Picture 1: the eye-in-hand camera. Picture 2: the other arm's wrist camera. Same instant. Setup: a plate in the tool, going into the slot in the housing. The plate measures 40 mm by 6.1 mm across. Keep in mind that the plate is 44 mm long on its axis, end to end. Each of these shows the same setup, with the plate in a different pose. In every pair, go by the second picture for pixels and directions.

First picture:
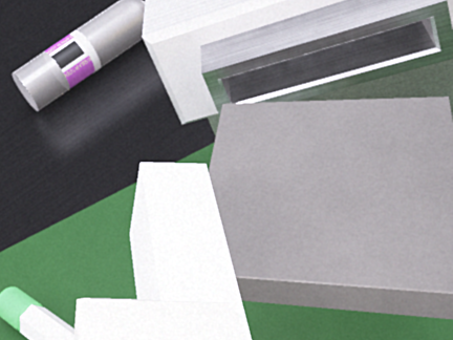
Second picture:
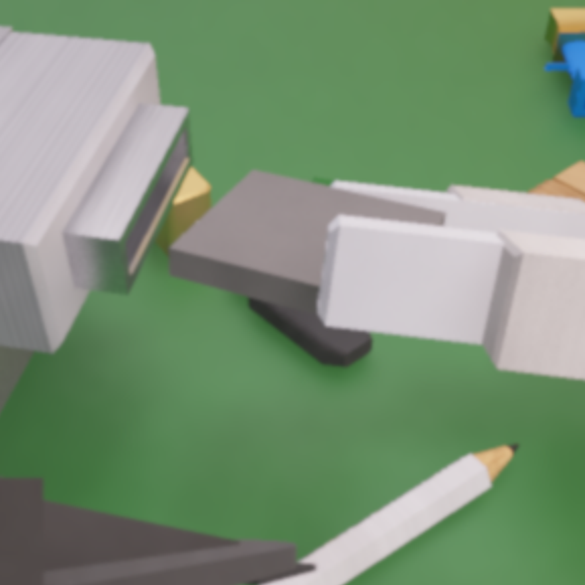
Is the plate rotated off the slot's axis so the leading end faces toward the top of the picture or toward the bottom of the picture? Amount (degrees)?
6° up
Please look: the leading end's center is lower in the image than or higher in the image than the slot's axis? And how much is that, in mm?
3.1 mm lower
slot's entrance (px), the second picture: (159, 197)
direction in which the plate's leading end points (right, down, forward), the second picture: [-0.91, -0.30, 0.30]

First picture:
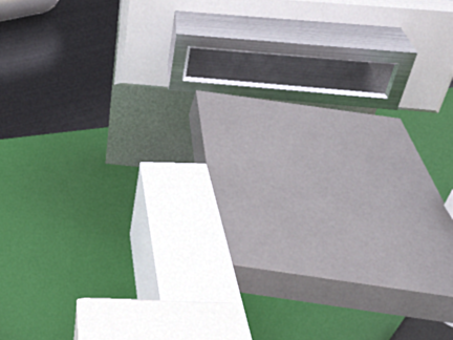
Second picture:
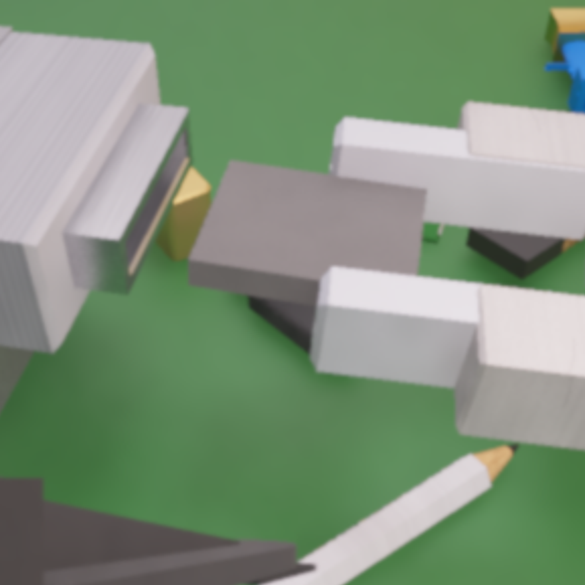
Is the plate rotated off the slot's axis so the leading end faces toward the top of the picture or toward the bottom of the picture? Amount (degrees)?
2° up
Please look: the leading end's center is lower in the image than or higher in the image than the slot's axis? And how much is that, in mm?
3.1 mm lower
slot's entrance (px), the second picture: (159, 197)
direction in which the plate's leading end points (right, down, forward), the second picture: [-0.98, -0.18, 0.11]

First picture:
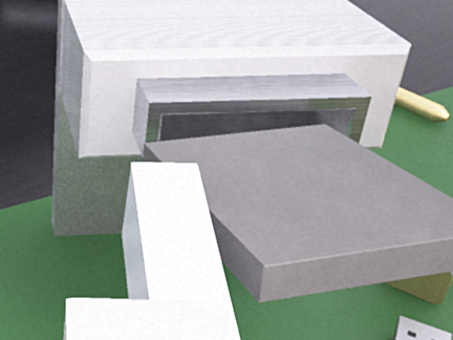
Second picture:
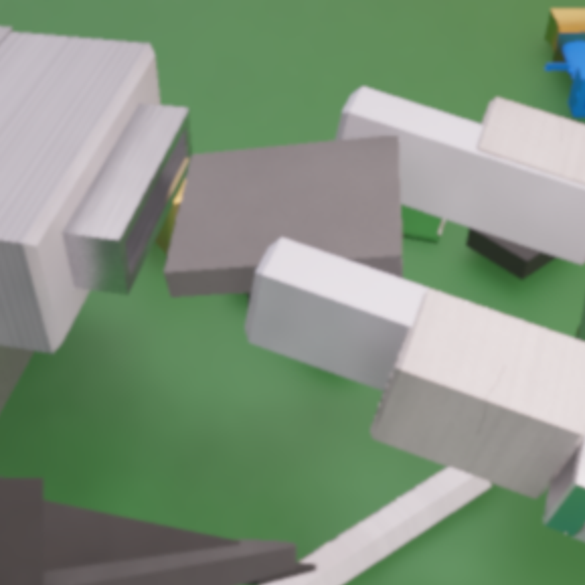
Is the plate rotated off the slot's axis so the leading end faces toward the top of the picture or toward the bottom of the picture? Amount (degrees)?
11° down
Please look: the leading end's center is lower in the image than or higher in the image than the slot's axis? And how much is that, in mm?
4.4 mm lower
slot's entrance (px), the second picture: (159, 197)
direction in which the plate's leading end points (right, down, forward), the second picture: [-0.98, 0.03, 0.20]
